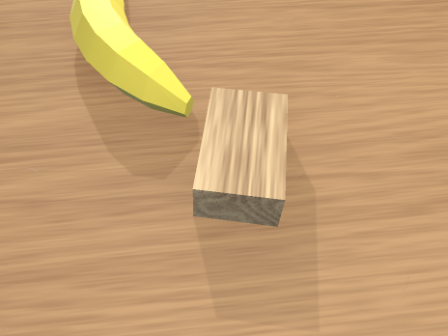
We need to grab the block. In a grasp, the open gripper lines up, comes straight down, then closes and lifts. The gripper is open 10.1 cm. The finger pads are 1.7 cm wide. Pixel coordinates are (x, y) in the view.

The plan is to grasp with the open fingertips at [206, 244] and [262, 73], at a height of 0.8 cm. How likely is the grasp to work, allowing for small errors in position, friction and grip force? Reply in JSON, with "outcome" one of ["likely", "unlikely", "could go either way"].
{"outcome": "likely"}
